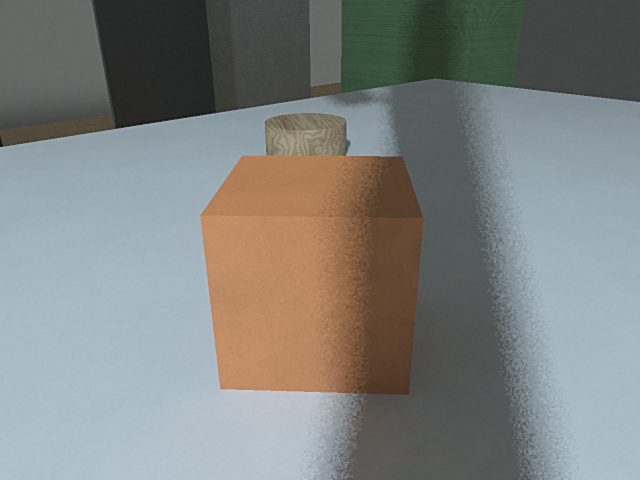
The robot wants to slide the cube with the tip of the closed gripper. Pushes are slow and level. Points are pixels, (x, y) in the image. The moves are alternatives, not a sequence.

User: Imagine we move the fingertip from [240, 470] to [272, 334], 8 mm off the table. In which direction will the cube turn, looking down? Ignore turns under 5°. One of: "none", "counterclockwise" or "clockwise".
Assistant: clockwise

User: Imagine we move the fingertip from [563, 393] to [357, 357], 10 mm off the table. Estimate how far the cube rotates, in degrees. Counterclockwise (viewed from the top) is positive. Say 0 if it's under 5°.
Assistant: -19
